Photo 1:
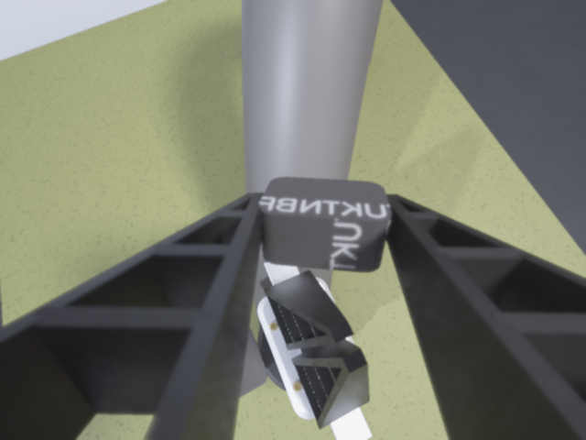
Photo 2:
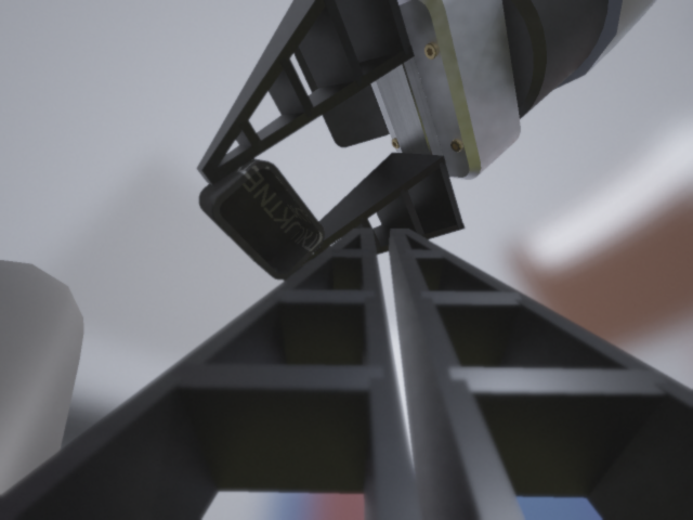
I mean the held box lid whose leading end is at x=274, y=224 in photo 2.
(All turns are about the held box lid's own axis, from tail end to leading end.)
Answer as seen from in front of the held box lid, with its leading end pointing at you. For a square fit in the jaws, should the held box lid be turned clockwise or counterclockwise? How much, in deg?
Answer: Clockwise, 7 degrees
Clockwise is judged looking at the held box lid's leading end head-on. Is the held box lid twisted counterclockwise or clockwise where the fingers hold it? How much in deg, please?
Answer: Counterclockwise, 7 degrees
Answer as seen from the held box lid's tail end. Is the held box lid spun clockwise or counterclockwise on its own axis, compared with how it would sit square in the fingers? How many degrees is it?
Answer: Clockwise, 7 degrees
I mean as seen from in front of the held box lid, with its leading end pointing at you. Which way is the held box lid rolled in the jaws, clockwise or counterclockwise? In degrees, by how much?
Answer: Counterclockwise, 7 degrees
